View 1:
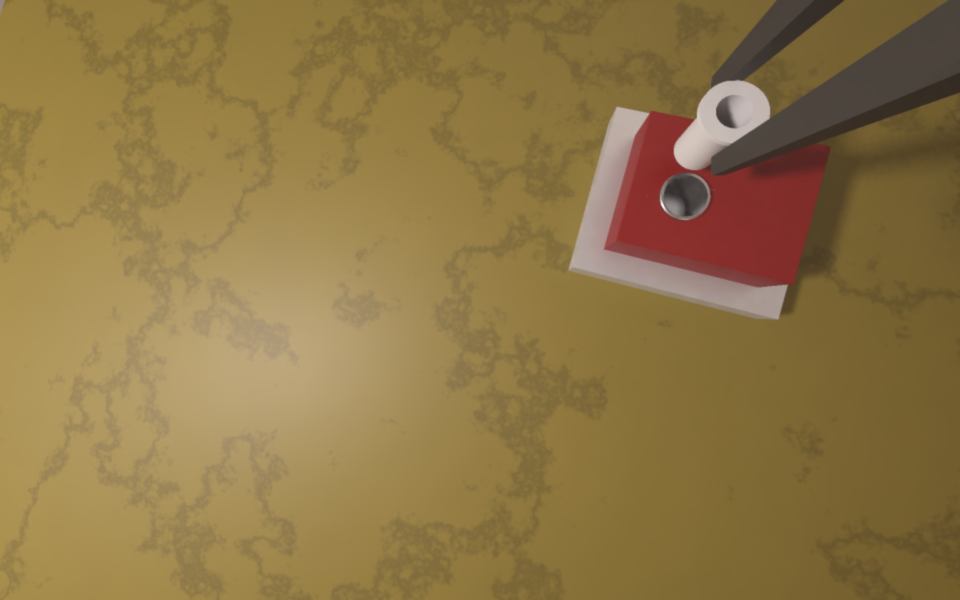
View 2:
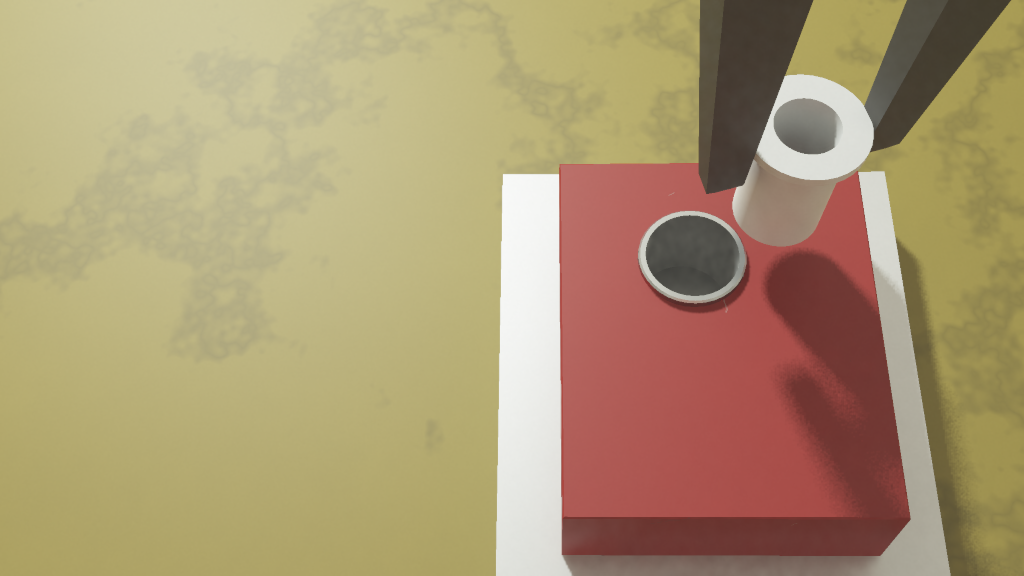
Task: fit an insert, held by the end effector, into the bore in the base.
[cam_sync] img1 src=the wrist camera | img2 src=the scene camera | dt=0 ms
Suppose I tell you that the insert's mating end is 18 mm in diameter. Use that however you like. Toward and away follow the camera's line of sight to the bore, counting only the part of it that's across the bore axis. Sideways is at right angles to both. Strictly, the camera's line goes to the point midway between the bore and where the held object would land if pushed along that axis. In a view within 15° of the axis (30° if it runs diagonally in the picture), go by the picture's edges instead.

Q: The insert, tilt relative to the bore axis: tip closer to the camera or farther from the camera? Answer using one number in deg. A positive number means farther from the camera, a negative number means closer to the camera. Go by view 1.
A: -2.1
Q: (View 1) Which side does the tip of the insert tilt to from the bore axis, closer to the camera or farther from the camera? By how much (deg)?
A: Closer, 2.1°
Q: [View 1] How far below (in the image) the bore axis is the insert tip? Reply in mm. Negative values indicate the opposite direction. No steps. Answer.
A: -13.6
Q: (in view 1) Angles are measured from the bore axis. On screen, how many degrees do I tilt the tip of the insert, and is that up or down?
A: 1.9°, up
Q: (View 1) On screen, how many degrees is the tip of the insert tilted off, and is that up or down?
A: 1.9°, down
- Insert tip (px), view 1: (694, 150)
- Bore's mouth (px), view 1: (685, 195)
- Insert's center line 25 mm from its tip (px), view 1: (728, 117)
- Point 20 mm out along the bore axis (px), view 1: (708, 180)
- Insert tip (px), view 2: (775, 209)
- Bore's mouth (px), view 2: (692, 254)
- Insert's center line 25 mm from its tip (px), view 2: (803, 137)
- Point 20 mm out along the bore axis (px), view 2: (702, 204)
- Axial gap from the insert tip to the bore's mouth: 10.2 mm
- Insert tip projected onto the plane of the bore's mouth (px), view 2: (768, 234)
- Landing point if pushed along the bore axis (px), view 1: (684, 160)
